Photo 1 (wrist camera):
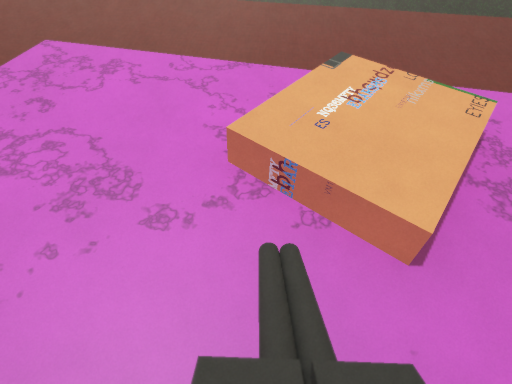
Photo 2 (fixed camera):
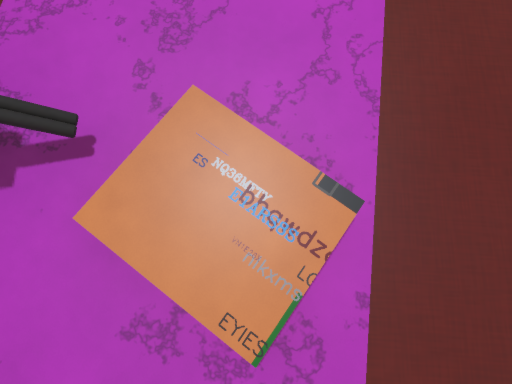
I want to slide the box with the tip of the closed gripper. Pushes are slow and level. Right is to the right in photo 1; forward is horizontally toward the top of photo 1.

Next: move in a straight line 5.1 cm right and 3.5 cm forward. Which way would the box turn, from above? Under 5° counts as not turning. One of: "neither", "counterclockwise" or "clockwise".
counterclockwise

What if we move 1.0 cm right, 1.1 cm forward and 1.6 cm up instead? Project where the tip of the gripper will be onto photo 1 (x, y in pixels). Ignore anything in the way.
(306, 204)

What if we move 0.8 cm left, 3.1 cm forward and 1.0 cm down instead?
(256, 207)

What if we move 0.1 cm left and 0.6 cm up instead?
(277, 245)
